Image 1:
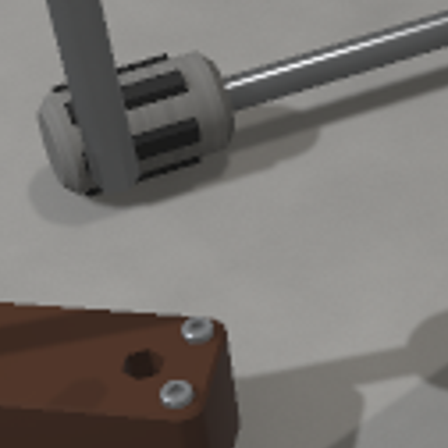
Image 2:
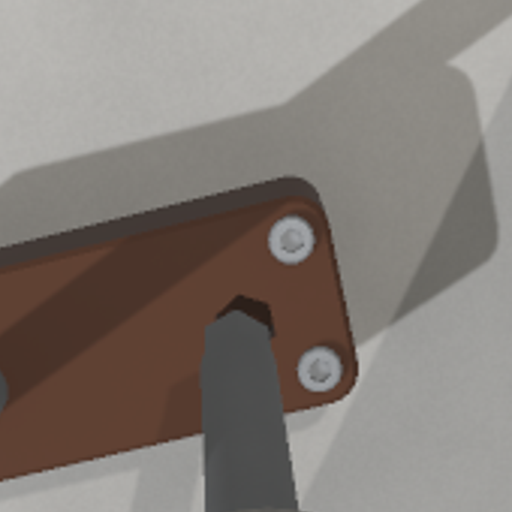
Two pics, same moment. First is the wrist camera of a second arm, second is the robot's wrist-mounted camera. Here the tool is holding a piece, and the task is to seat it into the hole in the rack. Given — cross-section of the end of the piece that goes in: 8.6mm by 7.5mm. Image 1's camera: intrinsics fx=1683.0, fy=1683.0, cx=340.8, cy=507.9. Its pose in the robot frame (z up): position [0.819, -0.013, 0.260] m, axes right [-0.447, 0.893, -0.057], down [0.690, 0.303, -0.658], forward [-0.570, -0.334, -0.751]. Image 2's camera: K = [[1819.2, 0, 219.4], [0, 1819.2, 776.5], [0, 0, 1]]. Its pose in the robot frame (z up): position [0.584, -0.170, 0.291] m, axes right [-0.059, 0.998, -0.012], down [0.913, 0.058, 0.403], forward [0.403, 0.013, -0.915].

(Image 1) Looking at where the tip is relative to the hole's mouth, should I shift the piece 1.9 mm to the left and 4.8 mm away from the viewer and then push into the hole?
Not yet. That move goes the wrong way. Tilt the piece's rear end 6° away from the viewer, pivoting on its tip. Turn it 14° anticlockwise, as seen from its rear end. Move the piece 1.9 mm to the left and 4.8 mm toward the viewer. Then push it straight in.
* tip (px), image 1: [117, 179]
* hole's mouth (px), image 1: [143, 364]
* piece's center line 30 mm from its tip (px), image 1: [84, 47]
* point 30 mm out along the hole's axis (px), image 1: [119, 246]
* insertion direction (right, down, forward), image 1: [0.06, 0.66, 0.75]
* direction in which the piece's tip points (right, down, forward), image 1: [0.07, 0.57, 0.82]
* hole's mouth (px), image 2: [245, 326]
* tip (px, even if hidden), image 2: [236, 344]
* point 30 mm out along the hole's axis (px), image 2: [245, 368]
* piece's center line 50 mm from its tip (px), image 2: [250, 497]
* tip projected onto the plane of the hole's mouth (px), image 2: [237, 289]
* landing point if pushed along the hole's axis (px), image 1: [149, 346]
